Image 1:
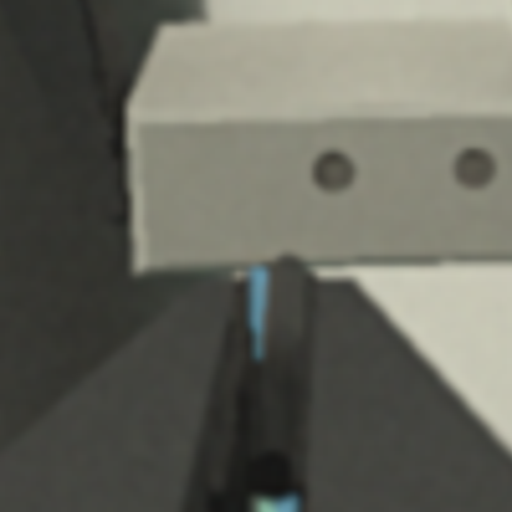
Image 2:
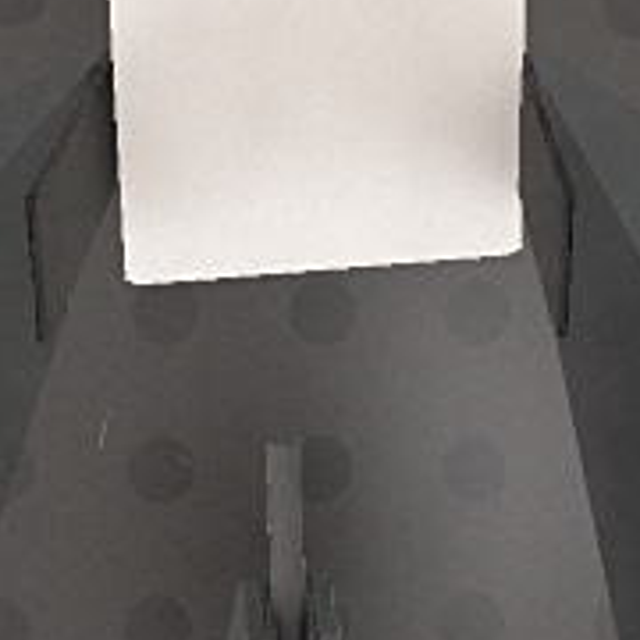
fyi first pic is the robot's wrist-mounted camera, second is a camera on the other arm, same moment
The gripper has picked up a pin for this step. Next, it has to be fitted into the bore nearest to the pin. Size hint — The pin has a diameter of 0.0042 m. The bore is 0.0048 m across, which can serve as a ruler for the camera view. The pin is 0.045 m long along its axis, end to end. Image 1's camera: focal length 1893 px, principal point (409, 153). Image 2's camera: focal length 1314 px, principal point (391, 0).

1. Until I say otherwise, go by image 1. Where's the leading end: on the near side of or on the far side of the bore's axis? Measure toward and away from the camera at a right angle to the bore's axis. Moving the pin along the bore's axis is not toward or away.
Far side
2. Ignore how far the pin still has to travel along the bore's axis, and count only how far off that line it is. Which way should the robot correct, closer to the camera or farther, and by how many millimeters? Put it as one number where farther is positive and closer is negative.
-2.8 mm
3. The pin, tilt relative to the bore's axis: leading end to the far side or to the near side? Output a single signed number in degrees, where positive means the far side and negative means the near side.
0
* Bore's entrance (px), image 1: (333, 172)
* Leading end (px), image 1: (288, 274)
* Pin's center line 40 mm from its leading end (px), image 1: (276, 448)
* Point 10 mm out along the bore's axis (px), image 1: (333, 198)
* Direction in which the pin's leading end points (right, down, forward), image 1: [-0.04, -0.27, 0.96]
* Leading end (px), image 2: (282, 437)
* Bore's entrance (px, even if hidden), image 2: (315, 249)
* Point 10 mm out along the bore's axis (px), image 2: (316, 325)
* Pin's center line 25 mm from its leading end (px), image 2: (288, 609)
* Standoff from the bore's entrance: 26.2 mm
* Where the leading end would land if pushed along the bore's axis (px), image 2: (276, 243)
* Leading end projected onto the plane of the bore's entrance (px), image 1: (293, 195)
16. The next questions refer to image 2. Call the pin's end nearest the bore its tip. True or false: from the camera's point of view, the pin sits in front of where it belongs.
False
